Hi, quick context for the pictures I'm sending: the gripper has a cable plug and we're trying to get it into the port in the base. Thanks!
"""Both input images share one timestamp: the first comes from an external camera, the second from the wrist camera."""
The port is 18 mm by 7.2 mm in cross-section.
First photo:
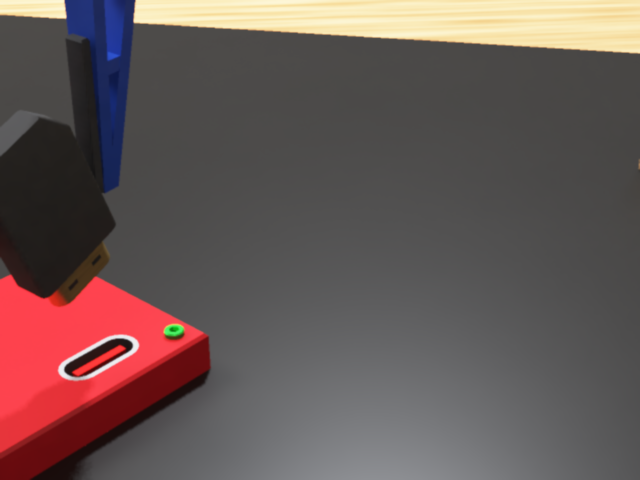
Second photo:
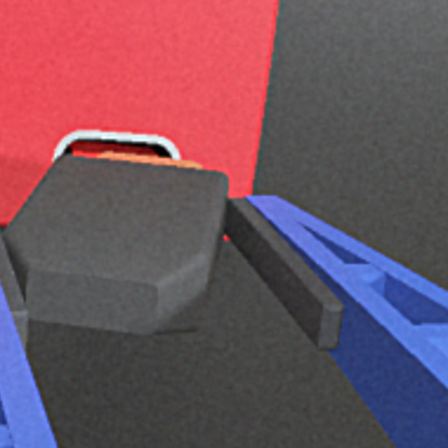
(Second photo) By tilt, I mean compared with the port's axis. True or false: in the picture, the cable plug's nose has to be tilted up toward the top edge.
False
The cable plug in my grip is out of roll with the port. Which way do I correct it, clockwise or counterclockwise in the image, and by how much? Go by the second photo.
Clockwise, by 4°.
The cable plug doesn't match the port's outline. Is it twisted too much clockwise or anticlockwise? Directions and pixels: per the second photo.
anticlockwise
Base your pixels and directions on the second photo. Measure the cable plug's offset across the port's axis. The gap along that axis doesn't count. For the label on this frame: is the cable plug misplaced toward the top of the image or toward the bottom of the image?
Top
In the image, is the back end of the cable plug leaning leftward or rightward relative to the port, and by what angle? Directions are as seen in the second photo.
Leftward, 21°
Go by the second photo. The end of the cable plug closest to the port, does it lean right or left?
It leans right.
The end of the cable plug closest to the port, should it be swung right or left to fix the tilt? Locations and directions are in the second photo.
It should be swung left.
